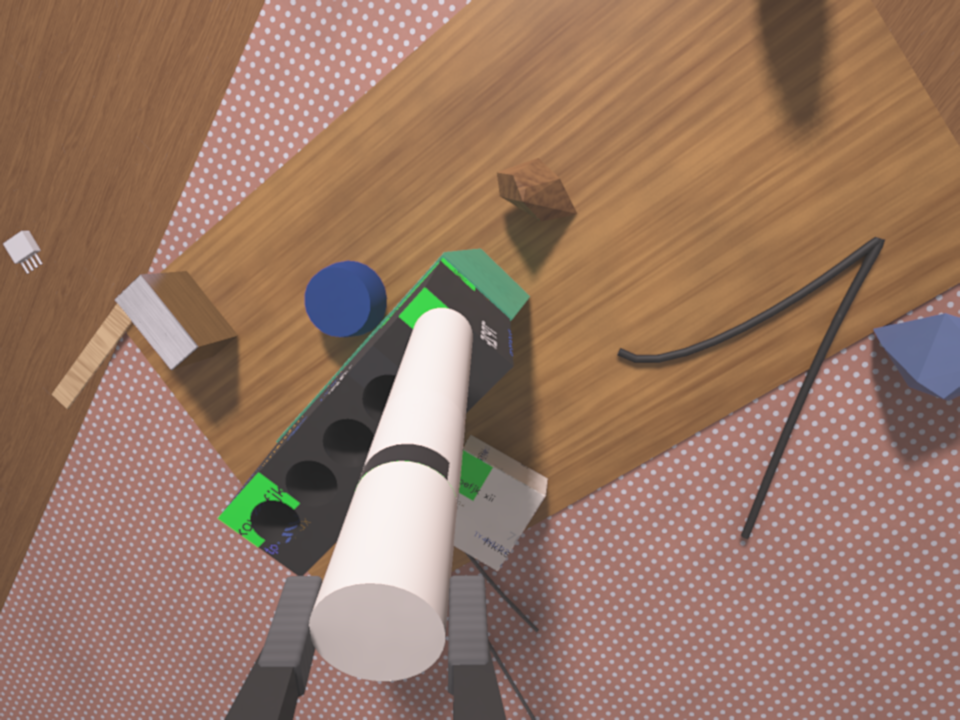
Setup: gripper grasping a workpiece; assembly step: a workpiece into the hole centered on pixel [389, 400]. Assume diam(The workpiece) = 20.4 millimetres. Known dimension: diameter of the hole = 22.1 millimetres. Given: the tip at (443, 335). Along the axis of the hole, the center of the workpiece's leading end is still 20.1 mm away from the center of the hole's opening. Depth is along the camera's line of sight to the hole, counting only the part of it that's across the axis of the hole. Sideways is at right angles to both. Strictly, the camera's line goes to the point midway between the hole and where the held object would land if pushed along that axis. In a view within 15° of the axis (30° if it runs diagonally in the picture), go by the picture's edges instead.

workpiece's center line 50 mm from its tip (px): (427, 405)
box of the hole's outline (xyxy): [362, 374, 417, 425]
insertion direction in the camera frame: [0.03, -0.32, 0.95]
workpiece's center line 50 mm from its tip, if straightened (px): (425, 389)
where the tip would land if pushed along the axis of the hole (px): (447, 320)
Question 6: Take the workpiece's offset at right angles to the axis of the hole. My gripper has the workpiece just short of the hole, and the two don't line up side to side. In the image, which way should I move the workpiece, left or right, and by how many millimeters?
Left, 9 mm
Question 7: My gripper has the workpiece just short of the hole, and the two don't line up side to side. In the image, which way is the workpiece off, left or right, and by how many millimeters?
Right, 9 mm
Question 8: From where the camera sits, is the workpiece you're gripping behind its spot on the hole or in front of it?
In front
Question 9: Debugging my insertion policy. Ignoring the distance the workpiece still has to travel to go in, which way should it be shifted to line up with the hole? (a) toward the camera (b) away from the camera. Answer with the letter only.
b
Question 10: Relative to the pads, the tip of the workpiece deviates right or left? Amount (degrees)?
right, 3°
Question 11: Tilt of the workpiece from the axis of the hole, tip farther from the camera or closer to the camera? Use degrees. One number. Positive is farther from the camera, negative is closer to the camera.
-5
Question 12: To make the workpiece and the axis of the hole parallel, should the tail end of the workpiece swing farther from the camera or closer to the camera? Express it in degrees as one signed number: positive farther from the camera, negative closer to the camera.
-5
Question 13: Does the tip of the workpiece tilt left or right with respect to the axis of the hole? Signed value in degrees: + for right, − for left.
-2
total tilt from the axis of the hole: 5°
